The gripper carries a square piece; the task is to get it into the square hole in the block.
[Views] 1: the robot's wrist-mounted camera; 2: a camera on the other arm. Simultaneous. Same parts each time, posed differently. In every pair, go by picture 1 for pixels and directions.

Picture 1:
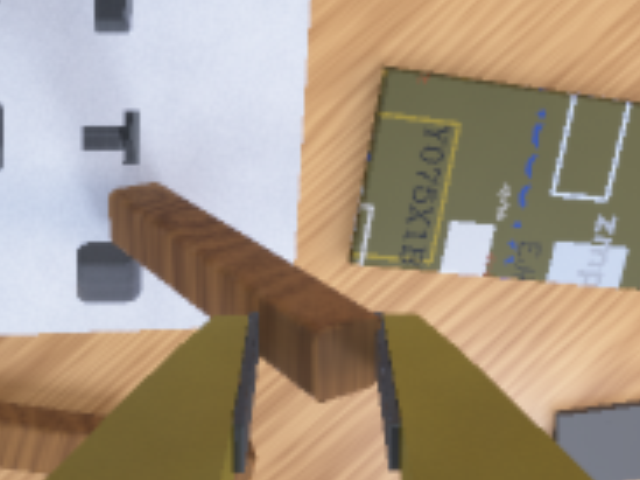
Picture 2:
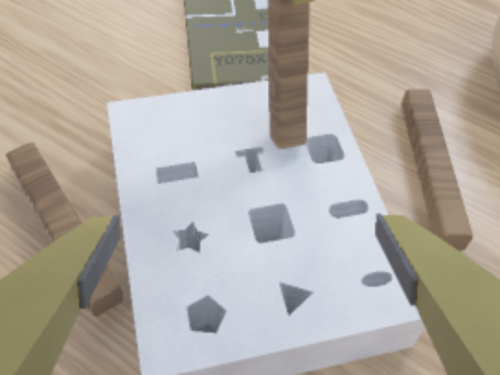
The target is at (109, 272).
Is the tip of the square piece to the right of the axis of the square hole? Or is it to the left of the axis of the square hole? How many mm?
6.7 mm right

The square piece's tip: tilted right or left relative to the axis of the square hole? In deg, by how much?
19 degrees left

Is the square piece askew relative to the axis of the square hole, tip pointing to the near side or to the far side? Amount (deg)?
4 degrees to the near side

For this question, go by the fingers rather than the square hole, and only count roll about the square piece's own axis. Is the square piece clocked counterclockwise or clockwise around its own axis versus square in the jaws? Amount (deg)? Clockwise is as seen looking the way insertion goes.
1 degree clockwise
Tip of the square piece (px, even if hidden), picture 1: (136, 212)
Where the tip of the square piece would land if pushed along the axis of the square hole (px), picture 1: (135, 209)

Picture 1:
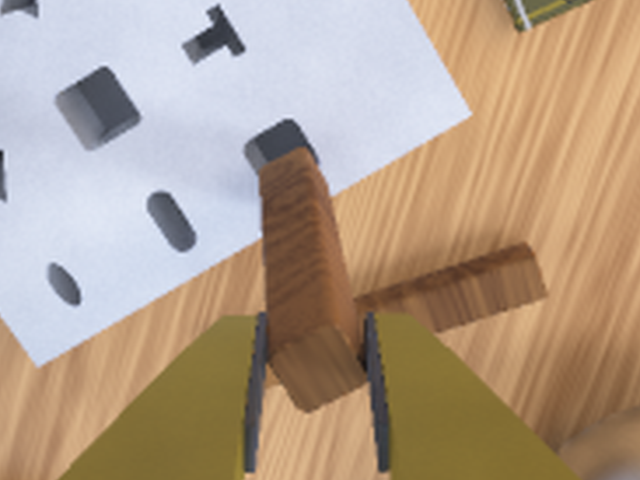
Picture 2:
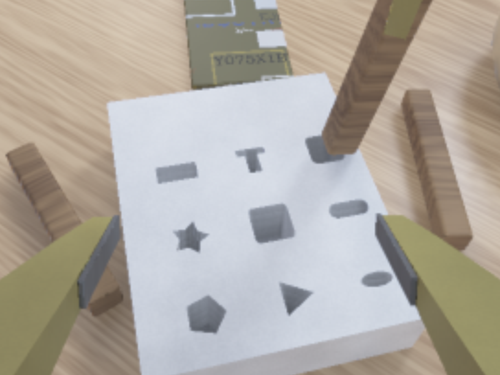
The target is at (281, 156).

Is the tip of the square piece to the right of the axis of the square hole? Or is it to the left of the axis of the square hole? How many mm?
2.3 mm right

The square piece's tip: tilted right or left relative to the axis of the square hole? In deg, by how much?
3 degrees left

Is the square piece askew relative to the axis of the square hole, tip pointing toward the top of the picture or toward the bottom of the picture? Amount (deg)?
7 degrees up

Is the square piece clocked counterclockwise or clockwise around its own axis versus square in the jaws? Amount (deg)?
28 degrees counterclockwise
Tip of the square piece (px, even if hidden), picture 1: (293, 179)
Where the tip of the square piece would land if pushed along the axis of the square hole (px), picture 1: (293, 177)

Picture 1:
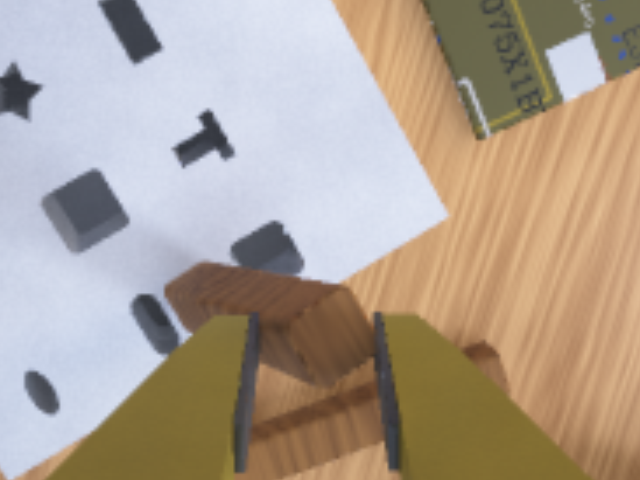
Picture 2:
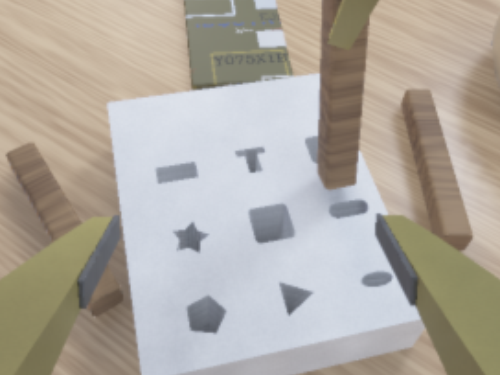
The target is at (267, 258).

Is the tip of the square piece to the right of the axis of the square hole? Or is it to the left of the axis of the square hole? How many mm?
13.8 mm left

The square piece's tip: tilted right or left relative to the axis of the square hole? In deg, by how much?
12 degrees left

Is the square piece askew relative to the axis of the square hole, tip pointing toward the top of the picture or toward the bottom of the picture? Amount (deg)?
9 degrees down

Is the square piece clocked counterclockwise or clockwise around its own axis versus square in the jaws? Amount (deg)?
31 degrees counterclockwise
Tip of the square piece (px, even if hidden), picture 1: (197, 296)
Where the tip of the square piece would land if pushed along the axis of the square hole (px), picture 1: (196, 291)

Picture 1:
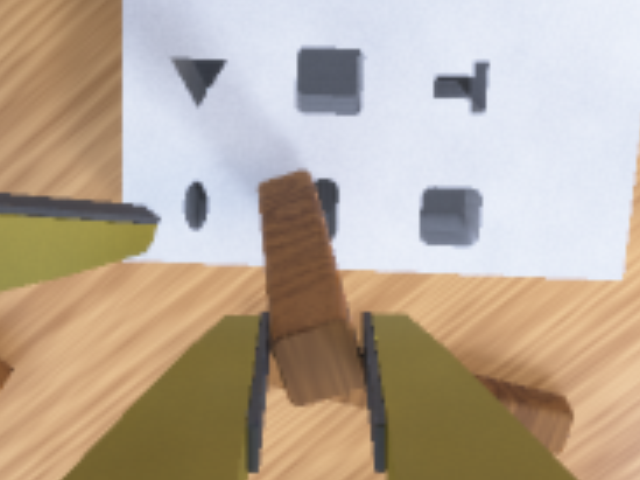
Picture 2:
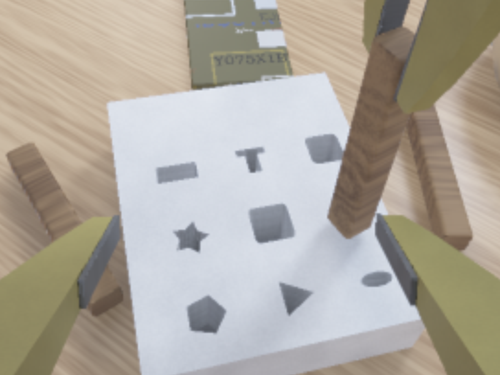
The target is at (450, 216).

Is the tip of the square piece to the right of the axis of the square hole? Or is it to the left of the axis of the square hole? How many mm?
29.9 mm left

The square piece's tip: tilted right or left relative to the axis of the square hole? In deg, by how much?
4 degrees left

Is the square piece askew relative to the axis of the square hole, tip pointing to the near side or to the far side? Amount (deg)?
3 degrees to the near side

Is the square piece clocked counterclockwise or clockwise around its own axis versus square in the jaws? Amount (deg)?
16 degrees counterclockwise
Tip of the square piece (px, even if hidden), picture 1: (290, 200)
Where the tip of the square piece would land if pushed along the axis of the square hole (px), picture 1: (290, 195)
